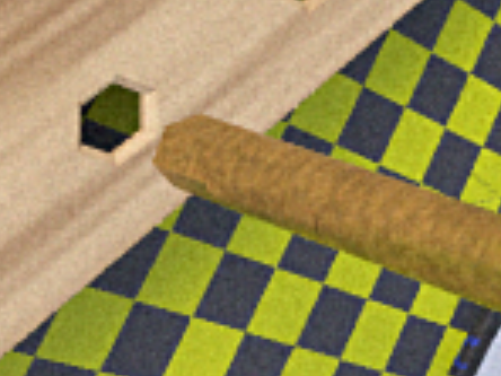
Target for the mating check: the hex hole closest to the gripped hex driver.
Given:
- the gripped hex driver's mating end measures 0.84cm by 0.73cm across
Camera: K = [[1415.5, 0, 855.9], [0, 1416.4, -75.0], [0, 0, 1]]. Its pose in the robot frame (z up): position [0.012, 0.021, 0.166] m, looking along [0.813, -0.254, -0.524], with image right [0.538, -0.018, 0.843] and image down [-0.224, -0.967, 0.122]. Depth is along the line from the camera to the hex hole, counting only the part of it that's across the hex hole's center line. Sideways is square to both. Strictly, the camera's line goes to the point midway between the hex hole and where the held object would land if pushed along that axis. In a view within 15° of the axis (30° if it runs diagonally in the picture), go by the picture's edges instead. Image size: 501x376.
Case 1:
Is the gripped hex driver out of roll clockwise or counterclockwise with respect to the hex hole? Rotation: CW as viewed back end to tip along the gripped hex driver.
clockwise

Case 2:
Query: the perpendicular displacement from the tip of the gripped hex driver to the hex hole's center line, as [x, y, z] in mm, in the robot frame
[-0.3, 1.0, 0.0]

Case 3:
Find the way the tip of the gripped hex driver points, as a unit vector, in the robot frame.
[-0.01, 0.02, -1.00]

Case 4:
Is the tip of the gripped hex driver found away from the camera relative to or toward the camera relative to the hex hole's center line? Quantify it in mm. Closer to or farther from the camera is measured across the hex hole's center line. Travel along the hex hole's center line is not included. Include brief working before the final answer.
Tip at (184, 149), hex hole at (118, 120)
Gap along the axis ≈ 12.2 mm
Pushed straight in, it lands at (122, 127)
Its miss has a component of 6.7 px away from the camera
Scale that way ≈ 7.78 px/mm
Offset = 6.7 / 7.78 = 0.9 mm
Final answer: 0.9 mm away
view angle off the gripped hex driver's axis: 37°
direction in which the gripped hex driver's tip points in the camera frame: [-0.85, -0.14, 0.51]
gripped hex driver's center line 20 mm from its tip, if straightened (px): (298, 188)
